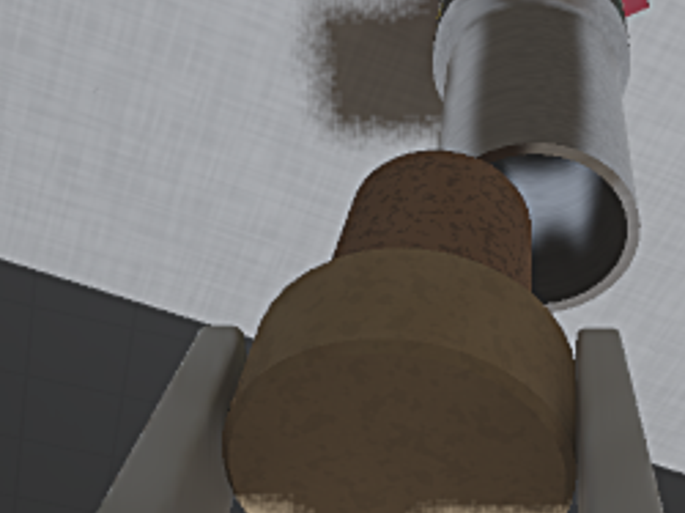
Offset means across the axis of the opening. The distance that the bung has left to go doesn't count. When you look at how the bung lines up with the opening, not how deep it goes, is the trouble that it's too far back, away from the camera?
No
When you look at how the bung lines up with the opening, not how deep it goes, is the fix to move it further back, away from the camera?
Yes
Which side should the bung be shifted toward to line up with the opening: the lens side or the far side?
the far side
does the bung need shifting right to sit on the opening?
yes
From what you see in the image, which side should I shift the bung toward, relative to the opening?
The right
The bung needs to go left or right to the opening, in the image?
Right
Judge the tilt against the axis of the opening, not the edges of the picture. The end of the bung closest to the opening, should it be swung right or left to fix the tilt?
It should be swung left.
